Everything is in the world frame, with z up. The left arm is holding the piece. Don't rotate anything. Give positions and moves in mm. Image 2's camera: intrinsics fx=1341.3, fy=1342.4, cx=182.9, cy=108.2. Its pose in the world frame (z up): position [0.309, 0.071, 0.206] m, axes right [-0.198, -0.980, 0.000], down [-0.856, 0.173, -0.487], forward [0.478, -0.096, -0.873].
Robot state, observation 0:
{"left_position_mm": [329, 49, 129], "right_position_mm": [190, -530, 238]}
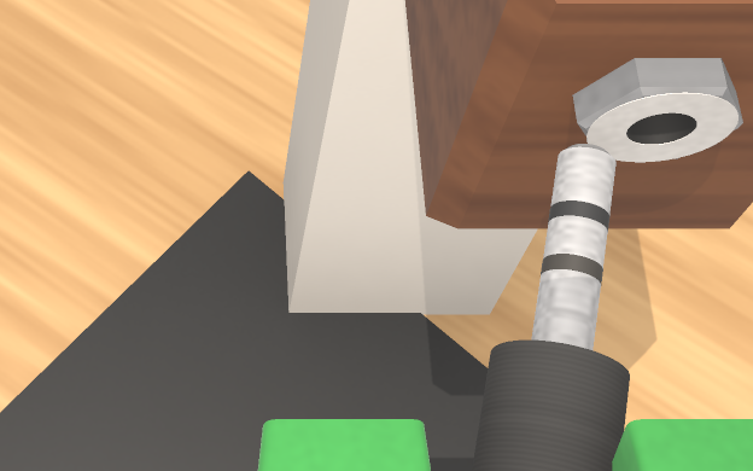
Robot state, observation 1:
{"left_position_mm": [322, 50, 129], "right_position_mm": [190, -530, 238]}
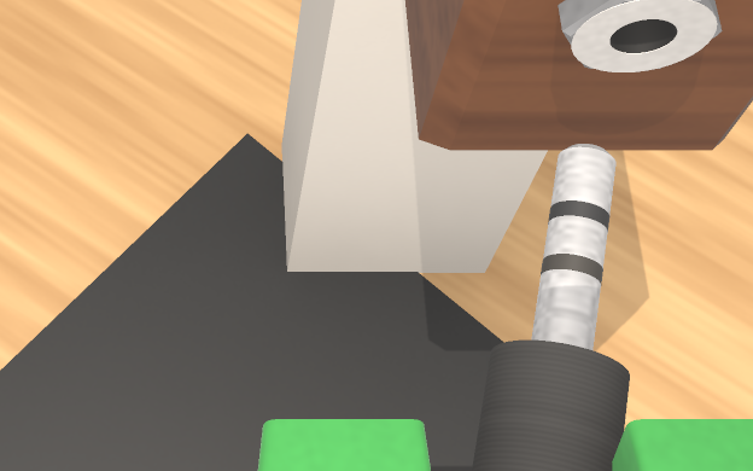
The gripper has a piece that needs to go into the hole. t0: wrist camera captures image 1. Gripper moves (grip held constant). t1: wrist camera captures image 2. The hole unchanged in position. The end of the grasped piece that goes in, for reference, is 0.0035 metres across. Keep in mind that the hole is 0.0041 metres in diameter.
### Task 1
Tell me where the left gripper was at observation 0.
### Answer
[329, 49, 129]
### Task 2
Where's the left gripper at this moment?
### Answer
[322, 50, 129]
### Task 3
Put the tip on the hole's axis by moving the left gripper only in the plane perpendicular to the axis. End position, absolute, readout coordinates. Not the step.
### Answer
[321, 46, 131]
